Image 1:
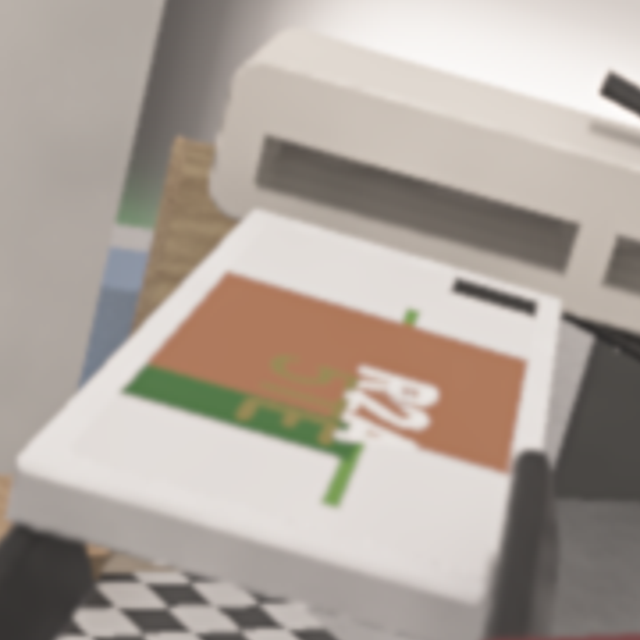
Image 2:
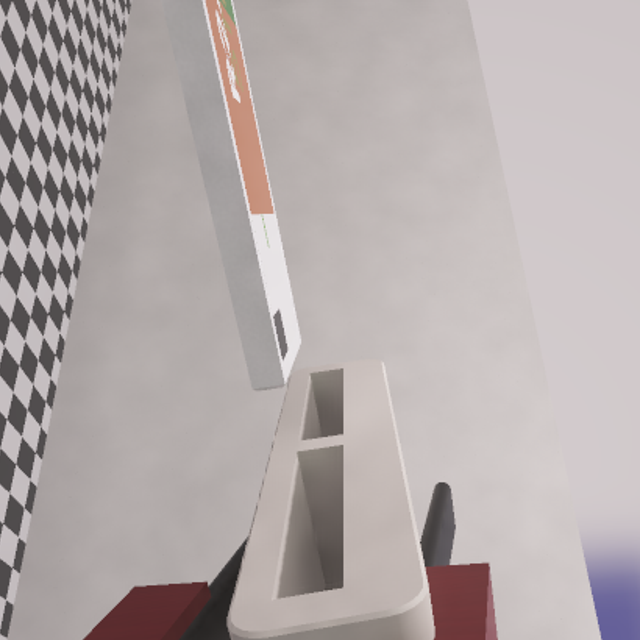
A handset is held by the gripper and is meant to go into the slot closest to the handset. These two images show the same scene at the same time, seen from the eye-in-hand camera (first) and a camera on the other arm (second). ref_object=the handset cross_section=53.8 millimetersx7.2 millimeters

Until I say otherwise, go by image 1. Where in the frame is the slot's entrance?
(416, 206)

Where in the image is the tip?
(403, 273)

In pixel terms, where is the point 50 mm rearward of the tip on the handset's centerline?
(357, 367)

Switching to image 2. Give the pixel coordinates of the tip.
(281, 364)

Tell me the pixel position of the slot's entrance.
(324, 399)

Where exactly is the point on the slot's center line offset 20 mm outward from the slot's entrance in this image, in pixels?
(309, 324)

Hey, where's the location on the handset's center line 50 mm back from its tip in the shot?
(234, 150)

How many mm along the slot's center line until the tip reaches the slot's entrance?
11 mm

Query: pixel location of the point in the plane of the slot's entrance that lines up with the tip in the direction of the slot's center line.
(289, 405)

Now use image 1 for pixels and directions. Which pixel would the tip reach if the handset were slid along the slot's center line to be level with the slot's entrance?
(408, 256)

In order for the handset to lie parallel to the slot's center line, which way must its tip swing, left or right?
Left

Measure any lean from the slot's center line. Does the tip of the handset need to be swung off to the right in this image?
No.

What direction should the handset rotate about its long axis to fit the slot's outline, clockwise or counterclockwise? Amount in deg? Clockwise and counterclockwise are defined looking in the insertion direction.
0.0°

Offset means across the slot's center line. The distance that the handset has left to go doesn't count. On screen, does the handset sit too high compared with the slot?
No

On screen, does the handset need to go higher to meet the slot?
Yes

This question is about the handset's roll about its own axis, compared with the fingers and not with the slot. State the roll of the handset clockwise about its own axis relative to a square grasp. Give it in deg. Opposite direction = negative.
22.3
